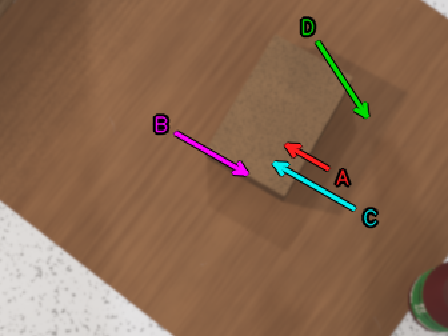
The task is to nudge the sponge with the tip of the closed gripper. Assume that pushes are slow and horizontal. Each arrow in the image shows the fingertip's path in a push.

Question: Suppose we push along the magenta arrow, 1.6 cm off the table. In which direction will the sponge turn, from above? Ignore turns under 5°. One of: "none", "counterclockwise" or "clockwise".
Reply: counterclockwise
